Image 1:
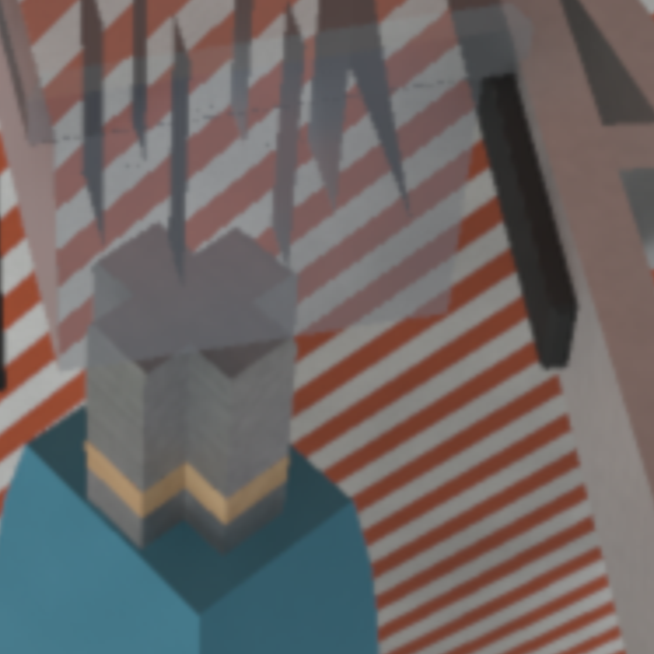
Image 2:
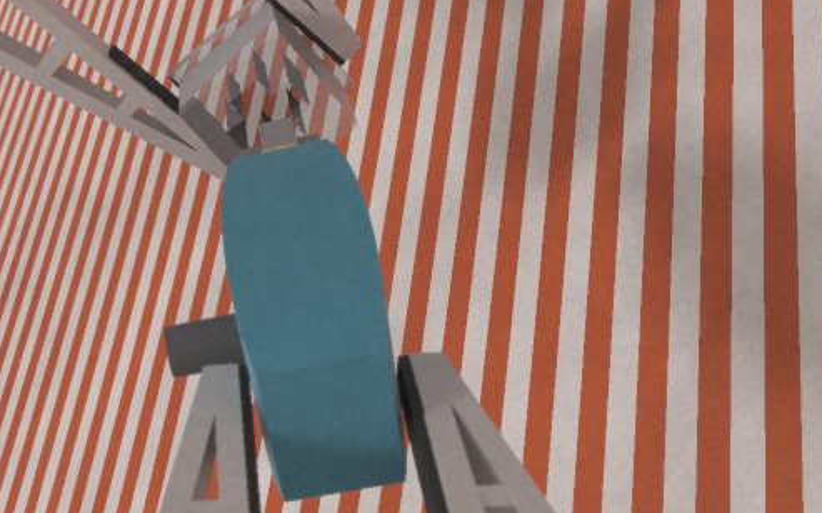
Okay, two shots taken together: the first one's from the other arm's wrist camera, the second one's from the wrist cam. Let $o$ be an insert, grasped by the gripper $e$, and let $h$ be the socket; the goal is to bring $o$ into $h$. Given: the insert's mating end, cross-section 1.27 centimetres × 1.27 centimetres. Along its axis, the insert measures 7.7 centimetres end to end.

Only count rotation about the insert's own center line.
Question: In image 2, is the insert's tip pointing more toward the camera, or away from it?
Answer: away

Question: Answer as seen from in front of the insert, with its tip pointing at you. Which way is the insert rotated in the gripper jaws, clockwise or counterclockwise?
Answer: clockwise

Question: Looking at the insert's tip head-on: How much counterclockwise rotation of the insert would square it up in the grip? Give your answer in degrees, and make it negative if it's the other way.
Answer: 8.5
